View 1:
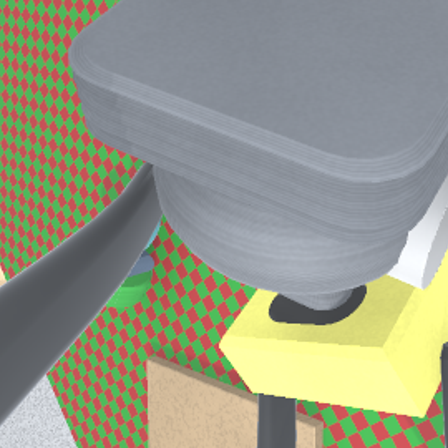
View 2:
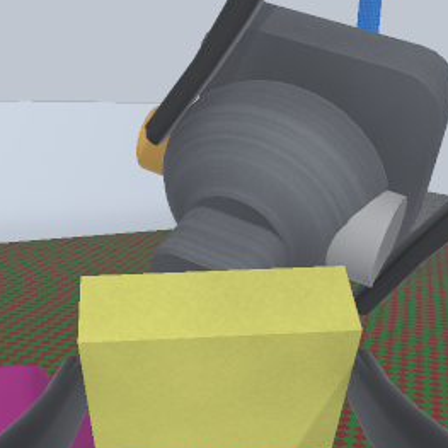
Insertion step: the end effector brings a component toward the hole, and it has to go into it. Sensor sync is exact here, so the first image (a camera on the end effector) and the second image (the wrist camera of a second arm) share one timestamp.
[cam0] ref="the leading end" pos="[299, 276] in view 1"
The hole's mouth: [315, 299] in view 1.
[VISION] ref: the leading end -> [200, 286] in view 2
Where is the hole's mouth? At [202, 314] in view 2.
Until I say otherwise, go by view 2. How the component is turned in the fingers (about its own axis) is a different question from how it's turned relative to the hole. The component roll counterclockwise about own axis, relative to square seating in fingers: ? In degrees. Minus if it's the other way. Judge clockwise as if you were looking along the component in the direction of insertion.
-28
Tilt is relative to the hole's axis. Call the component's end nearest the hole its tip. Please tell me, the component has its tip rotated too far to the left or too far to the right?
Too far to the left.
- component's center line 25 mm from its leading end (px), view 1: [298, 190]
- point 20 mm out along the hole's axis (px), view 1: [268, 225]
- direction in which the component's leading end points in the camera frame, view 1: [0.01, 0.72, 0.70]
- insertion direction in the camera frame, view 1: [0.47, 0.80, 0.38]
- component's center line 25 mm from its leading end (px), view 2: [259, 208]
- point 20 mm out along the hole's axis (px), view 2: [195, 239]
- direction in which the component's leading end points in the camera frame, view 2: [-0.48, 0.67, -0.57]
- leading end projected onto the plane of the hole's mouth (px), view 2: [202, 313]
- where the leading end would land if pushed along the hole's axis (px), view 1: [315, 301]
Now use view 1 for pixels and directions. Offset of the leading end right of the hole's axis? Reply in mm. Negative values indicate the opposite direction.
-0.3
